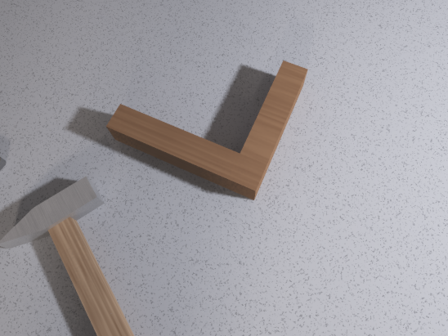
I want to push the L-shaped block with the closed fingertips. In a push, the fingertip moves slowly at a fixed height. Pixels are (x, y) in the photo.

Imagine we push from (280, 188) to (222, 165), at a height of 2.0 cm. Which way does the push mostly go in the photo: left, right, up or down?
left

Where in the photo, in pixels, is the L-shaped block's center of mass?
(223, 136)

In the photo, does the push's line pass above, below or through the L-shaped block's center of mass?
Below it

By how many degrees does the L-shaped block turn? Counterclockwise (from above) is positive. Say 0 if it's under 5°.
-23
